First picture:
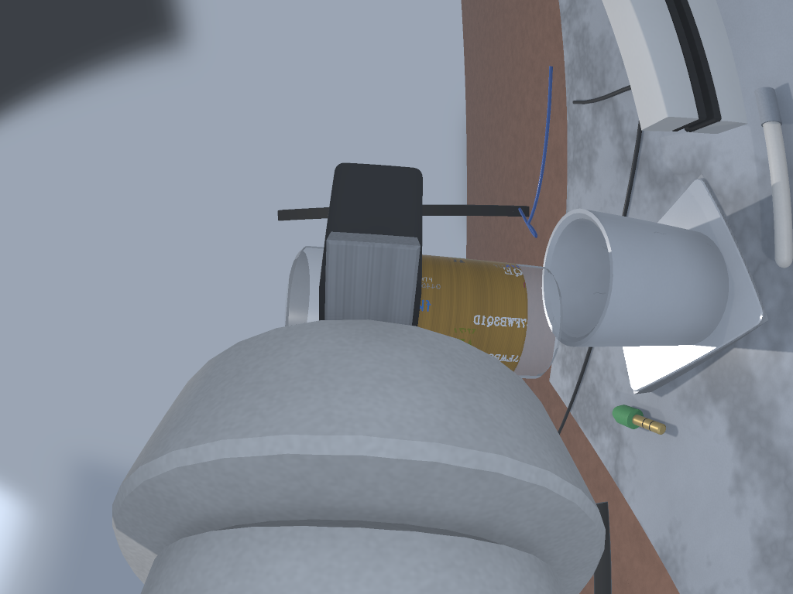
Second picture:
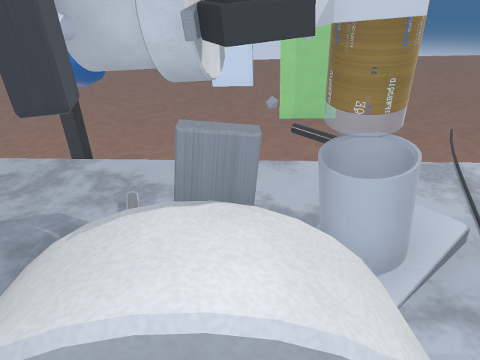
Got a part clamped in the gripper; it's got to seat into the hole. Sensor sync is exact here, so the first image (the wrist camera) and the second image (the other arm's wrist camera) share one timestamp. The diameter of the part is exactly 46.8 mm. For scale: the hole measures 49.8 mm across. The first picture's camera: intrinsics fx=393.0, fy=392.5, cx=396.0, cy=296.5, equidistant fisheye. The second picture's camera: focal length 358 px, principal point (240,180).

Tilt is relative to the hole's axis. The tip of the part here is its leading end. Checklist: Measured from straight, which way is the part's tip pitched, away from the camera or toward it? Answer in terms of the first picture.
The tip is pitched 5° toward the camera.
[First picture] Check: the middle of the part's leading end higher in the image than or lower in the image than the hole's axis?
lower
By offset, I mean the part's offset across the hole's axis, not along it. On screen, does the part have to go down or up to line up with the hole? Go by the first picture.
Up
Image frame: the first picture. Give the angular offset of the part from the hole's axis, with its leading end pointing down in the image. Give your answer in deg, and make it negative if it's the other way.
2
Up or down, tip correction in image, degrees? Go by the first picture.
Up 2°
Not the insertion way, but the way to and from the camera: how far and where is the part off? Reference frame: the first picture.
5.7 mm too far from the camera
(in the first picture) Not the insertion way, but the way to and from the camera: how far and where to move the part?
5.7 mm closer to the camera
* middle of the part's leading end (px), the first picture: (540,322)
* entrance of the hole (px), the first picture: (572,277)
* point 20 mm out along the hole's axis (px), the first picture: (530,274)
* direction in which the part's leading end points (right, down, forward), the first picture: [1.00, 0.08, 0.02]
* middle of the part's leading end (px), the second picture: (362,121)
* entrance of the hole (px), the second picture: (367,153)
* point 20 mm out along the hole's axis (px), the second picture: (369,122)
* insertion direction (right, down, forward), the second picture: [0.14, 0.83, 0.54]
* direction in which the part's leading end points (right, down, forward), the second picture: [0.06, 0.83, 0.56]
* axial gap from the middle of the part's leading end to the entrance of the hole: 11.1 mm
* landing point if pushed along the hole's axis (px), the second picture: (361,137)
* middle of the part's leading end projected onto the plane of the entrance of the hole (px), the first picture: (563,323)
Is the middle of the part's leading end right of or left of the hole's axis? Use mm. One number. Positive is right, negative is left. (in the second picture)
-4.2
